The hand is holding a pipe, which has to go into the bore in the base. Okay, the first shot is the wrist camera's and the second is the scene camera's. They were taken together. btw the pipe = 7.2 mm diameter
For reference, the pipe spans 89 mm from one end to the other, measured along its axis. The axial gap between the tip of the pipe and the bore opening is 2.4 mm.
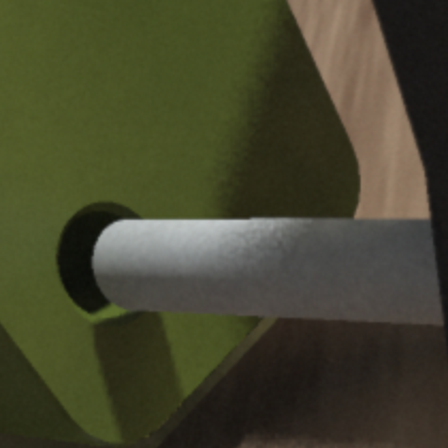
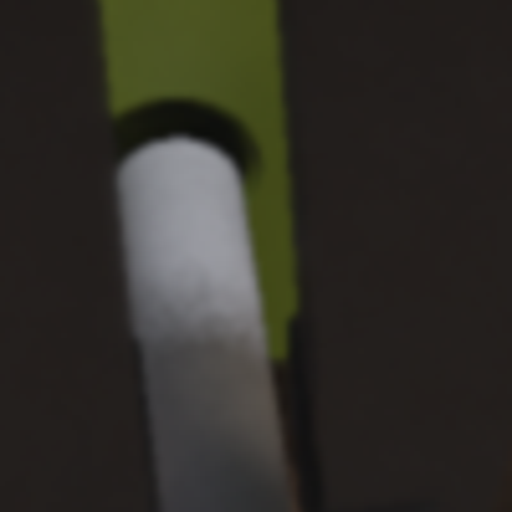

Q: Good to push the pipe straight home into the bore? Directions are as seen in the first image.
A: Yes. It's lined up and straight, so guide it straight in.
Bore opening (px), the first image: [110, 264]
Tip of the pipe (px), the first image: [131, 265]
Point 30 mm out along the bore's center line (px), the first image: [403, 271]
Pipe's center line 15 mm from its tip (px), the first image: [269, 268]
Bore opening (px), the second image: [172, 171]
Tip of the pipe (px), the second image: [175, 194]
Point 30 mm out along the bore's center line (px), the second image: [217, 472]
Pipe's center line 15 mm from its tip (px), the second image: [197, 341]
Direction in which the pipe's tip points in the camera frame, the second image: [-0.27, -0.55, 0.79]
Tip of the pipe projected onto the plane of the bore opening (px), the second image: [172, 171]
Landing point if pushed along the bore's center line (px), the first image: [110, 264]
